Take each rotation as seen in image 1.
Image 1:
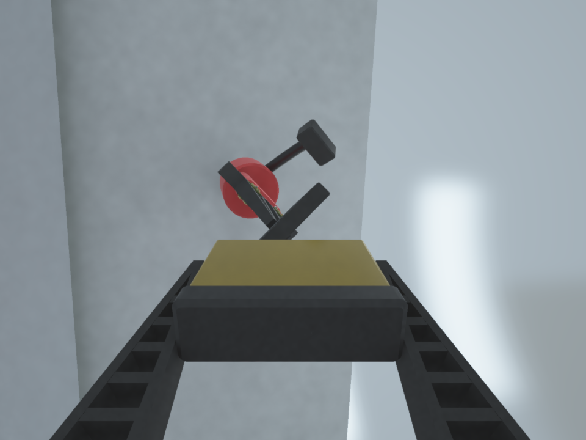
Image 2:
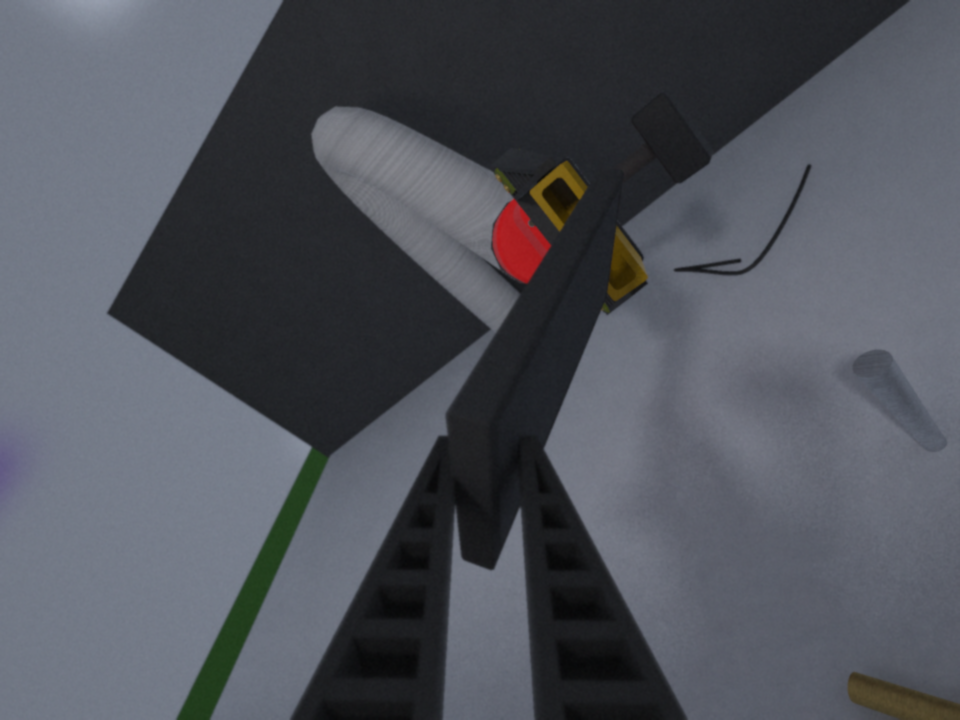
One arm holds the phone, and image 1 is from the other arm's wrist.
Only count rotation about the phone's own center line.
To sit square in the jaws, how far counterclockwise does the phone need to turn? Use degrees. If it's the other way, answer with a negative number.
2

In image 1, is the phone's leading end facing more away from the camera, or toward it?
Toward

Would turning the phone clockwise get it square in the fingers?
No
